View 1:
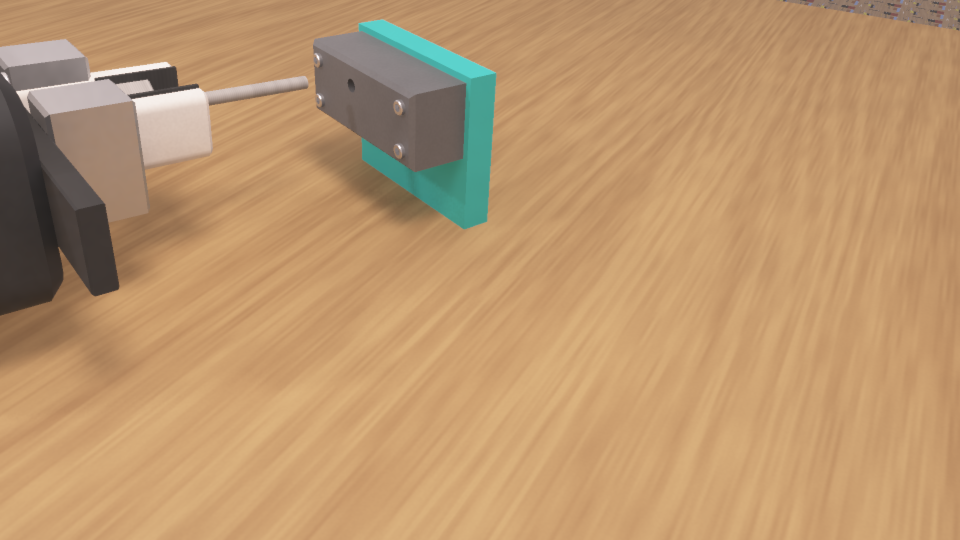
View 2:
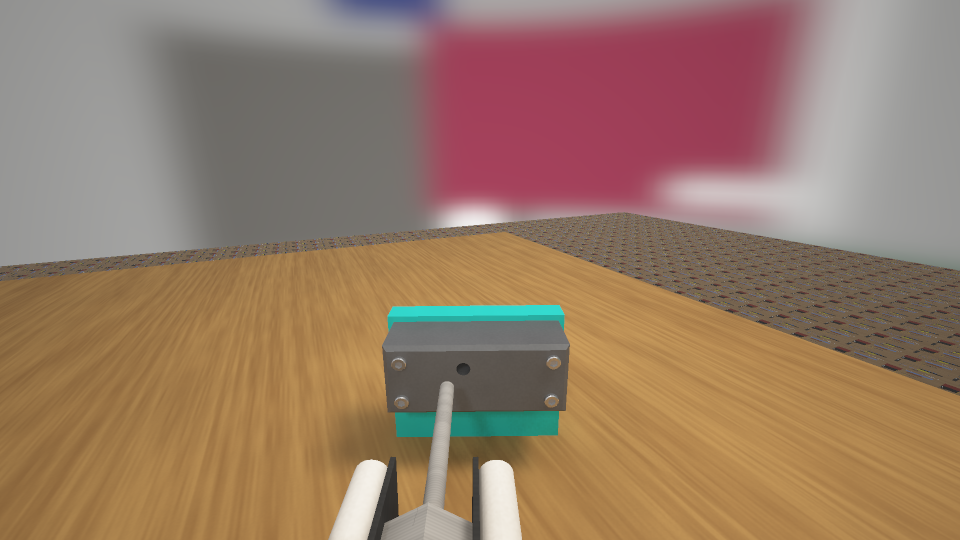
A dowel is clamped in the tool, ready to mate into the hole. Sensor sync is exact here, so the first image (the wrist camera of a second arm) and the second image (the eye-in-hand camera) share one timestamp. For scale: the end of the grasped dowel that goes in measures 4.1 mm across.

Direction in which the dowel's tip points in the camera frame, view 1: [0.78, -0.28, 0.57]
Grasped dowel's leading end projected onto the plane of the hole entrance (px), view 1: (344, 74)

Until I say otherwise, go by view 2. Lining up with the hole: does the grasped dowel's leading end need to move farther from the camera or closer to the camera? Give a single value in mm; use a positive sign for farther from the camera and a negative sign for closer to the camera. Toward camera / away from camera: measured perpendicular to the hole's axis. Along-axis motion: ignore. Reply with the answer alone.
2
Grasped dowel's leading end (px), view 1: (305, 82)
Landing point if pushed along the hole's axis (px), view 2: (450, 362)

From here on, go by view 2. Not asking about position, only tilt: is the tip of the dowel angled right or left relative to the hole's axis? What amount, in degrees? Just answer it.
0 degrees
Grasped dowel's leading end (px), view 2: (447, 387)
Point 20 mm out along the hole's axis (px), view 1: (295, 97)
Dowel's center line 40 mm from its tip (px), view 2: (434, 500)
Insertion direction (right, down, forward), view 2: [-0.01, -0.28, 0.96]
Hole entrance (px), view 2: (463, 369)

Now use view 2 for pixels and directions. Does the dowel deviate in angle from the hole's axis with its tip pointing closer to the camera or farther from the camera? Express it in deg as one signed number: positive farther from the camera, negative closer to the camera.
2

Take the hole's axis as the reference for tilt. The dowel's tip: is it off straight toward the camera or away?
Away, by 2°.
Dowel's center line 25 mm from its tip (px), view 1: (230, 94)
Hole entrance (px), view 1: (351, 85)
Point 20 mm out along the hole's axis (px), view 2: (460, 406)

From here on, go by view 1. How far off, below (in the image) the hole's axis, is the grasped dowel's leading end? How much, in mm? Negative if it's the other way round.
-4

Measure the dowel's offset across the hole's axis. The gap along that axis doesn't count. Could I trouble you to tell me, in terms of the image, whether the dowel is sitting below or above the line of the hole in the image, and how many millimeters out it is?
Above, 4 mm

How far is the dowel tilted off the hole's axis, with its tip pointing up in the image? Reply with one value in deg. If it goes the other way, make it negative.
-1
